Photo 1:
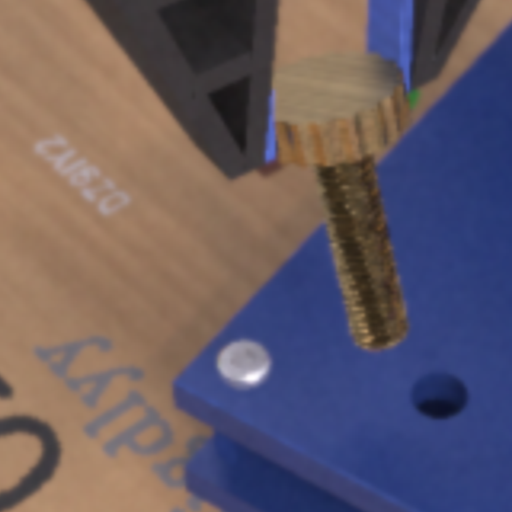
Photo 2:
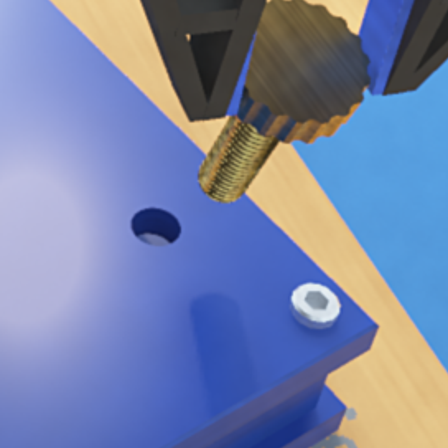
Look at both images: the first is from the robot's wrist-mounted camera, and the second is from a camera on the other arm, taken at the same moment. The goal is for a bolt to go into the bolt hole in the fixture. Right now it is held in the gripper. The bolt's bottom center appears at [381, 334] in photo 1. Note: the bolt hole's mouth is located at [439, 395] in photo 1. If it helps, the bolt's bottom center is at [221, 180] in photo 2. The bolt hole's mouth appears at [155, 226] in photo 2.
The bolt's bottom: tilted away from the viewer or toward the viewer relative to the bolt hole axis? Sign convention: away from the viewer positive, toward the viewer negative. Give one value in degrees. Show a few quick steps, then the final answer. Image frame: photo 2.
Bottom at [221, 180]
20 mm back along its center line: [273, 99]
If it were straight, that would be at [252, 50]
The difference has a component of 35.5 px toward the viewer
At about 6.06 px/mm, that's 35.5 / 6.06 = 5.9 mm
Its back end leans asin(5.9 / 20) = 17° that way, so its bottom points away from the viewer
Answer: 17
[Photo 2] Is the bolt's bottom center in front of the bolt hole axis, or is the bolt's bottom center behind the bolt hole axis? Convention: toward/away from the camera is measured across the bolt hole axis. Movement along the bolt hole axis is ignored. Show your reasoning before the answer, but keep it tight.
Photo 2: bottom at [221, 180], bolt hole at [155, 226]
Photo 1: bottom at [381, 334], bolt hole at [439, 395]
Let g be the gap along the axis, d the offset away from photo 2's camera, and s the offset to the right in photo 2
s ≈ 6.5 mm
In photo 2 it looks 6.7 mm out along the axis: 0.68 g + 0.73 d - 0.02 s = 6.7
In photo 1 it looks 5.7 mm out along the axis: 0.59 g - 0.77 d - 0.22 s = 5.7
Solving: g = 11.0 mm, d = -0.9 mm
Answer: in front
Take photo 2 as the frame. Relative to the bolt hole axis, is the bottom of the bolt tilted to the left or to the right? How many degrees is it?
9° left
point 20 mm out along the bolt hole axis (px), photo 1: [450, 274]
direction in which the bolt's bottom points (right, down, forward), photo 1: [0.12, 0.81, 0.57]
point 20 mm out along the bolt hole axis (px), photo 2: [178, 108]
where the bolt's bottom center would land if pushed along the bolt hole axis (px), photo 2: [206, 243]
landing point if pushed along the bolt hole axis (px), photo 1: [378, 397]
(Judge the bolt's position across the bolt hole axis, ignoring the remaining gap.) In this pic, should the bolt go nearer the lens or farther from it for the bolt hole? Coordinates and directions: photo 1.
Farther
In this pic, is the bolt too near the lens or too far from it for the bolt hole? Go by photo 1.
Too near
